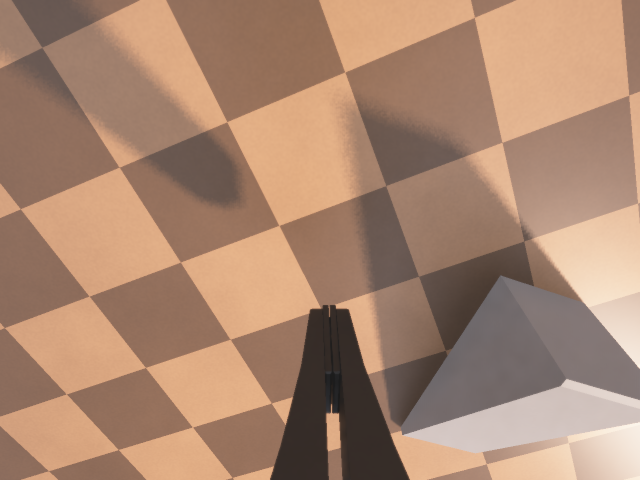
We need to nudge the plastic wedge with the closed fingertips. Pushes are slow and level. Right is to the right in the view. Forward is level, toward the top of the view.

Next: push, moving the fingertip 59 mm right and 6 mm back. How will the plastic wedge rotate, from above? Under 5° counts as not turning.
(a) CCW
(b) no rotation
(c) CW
c
